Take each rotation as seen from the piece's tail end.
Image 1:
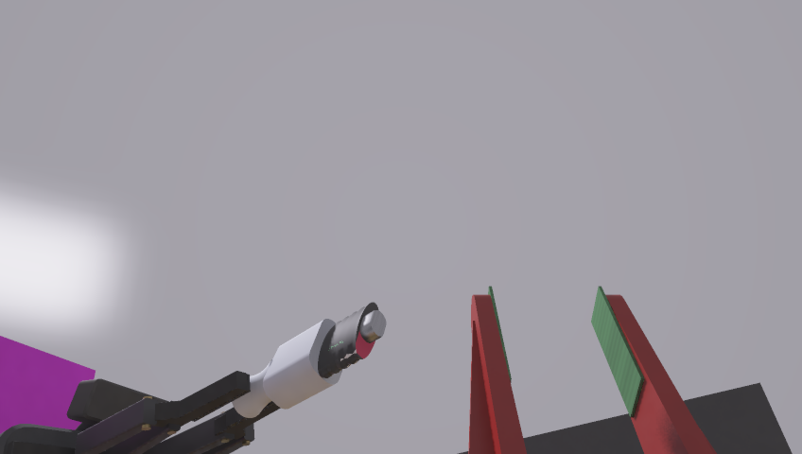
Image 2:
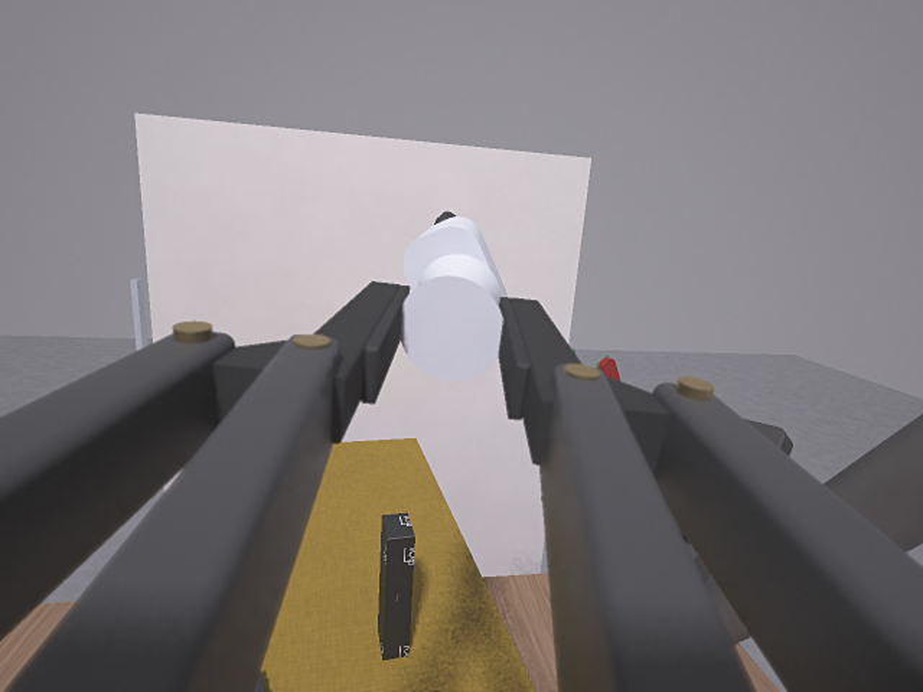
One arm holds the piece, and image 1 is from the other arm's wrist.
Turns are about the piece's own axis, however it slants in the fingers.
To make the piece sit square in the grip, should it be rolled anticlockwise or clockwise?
Clockwise
